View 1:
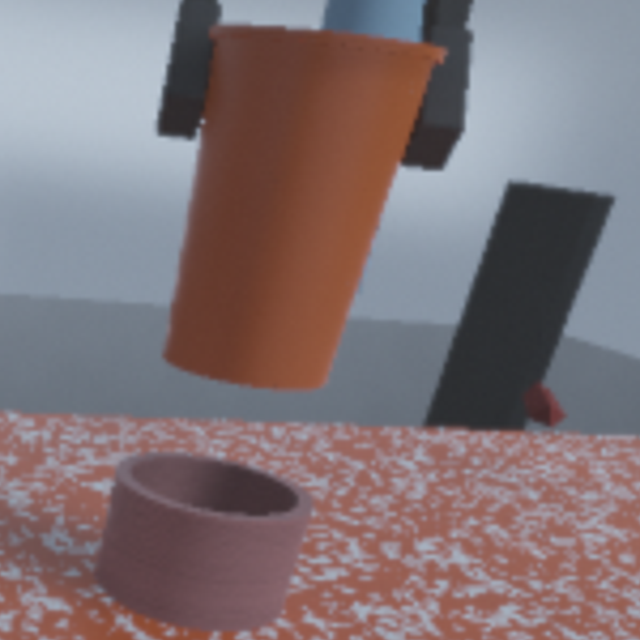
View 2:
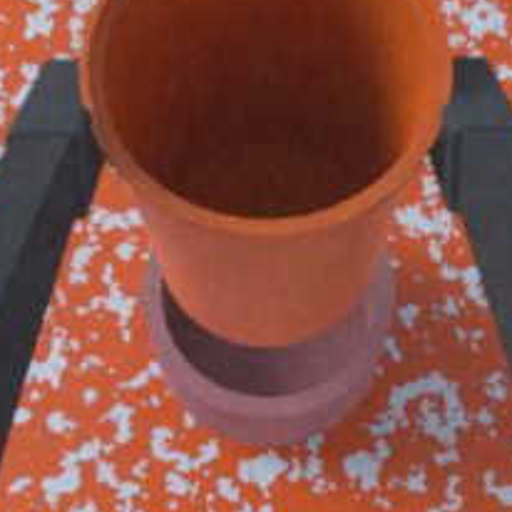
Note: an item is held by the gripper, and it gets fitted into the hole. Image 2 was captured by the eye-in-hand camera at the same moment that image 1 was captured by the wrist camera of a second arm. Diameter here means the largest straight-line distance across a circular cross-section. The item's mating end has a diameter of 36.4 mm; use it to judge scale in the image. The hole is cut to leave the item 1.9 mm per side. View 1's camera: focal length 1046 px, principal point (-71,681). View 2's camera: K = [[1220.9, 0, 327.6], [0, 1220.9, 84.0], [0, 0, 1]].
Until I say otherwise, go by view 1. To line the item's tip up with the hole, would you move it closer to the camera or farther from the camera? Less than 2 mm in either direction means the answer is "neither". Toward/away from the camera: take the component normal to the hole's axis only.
neither
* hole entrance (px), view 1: (213,484)
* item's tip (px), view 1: (242,368)
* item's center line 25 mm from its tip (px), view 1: (272,250)
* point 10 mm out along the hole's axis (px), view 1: (223,443)
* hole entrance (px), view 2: (269,289)
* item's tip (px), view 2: (268,239)
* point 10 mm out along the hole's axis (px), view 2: (269,272)
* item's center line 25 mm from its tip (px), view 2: (268,181)
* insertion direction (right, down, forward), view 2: [-0.04, 0.45, 0.89]
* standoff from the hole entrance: 27.5 mm
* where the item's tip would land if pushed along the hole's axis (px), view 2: (269,289)
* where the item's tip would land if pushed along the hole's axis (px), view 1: (213,484)
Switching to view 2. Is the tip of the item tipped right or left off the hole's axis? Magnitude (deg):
0 degrees
